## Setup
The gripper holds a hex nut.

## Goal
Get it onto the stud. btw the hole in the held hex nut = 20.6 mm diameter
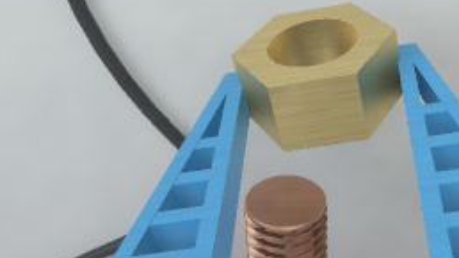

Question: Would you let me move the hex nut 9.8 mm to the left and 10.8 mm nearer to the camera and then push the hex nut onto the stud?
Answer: Not yet. Tilt the hex nut's back end 11° to the right, pivoting on its leading end. Then make that move, and slide it straight on.

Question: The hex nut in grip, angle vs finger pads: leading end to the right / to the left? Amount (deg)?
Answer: 0°
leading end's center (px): (326, 104)
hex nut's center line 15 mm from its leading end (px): (314, 49)
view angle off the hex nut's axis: 56°
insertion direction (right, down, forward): [0.00, 0.85, 0.53]
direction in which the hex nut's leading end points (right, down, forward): [0.18, 0.84, 0.52]
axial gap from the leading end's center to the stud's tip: 19.5 mm
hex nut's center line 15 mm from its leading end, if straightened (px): (326, 48)
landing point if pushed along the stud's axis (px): (325, 169)
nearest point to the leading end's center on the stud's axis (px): (283, 132)
